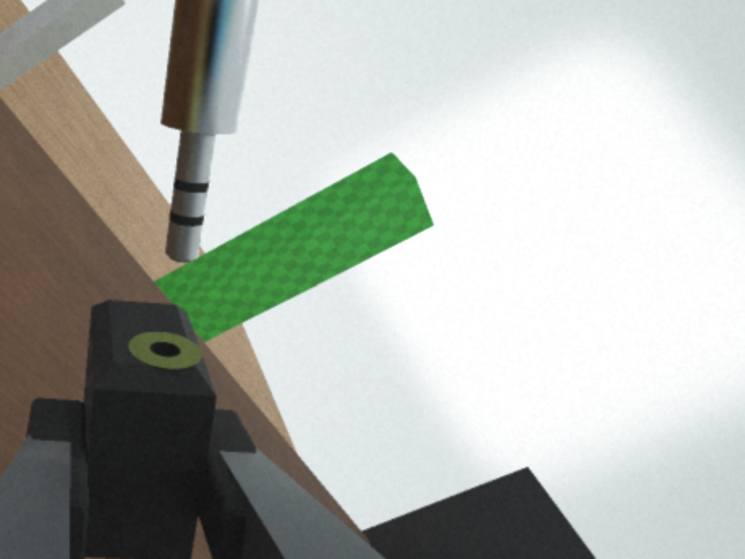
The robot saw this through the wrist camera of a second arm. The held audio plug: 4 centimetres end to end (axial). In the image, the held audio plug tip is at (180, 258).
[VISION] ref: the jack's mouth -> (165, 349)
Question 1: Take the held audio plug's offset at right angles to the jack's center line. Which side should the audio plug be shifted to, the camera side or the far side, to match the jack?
The far side, 14.0 mm.
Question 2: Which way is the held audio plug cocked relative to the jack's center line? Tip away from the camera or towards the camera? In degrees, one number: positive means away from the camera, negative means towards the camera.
0.7
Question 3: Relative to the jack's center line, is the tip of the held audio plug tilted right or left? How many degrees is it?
Left, 0.5°
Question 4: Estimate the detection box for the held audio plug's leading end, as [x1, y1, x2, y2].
[169, 254, 192, 262]
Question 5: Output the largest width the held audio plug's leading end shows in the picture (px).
23 px
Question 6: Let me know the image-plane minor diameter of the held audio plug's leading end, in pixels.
8 px
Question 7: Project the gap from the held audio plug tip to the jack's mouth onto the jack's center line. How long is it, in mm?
18.4 mm
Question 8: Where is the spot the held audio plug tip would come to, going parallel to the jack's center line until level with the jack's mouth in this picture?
(161, 408)
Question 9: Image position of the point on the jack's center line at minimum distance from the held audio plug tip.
(181, 219)
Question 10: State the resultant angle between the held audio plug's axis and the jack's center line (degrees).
0.9°
